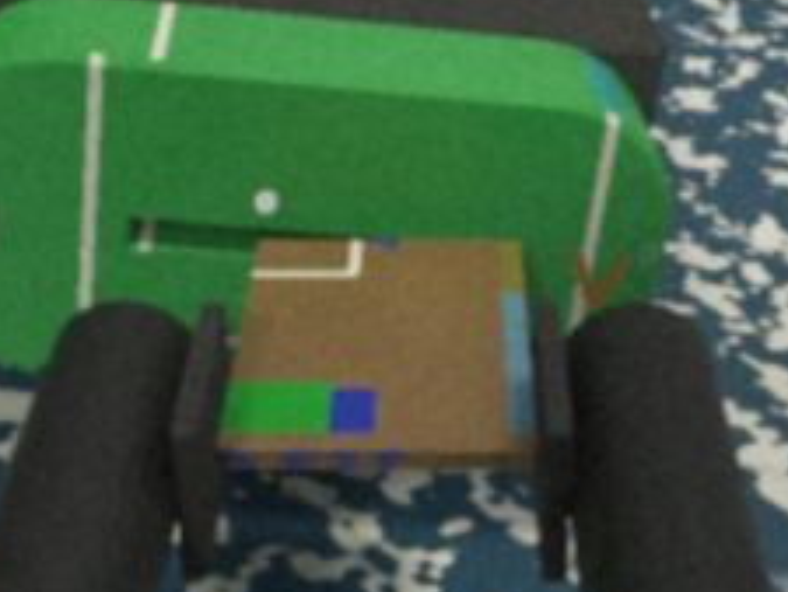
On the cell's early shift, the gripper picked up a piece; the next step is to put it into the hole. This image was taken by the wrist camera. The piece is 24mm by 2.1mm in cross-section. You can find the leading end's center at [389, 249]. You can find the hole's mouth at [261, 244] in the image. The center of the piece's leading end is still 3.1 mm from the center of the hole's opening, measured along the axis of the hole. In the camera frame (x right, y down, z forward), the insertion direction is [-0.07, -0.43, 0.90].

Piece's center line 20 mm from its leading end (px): [382, 370]
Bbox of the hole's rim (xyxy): [129, 221, 392, 266]
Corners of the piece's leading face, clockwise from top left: [259, 238], [520, 239], [519, 259], [260, 258]
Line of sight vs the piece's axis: 30°
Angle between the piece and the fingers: 0°
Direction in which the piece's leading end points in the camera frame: [0.01, -0.45, 0.89]
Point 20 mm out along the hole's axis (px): [255, 357]
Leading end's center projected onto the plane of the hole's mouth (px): [388, 233]
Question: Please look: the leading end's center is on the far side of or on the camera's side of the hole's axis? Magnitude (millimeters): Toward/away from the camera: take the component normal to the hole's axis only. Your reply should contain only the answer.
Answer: 0.8 mm to the camera's side
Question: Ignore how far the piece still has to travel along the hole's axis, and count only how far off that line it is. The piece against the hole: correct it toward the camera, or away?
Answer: away
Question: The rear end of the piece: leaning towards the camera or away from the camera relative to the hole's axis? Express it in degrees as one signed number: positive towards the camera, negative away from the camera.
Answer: -1
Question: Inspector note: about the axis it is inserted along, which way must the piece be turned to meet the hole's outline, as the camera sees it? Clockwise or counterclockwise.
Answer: clockwise
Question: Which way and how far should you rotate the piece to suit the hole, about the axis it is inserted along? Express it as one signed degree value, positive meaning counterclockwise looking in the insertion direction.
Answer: -7°
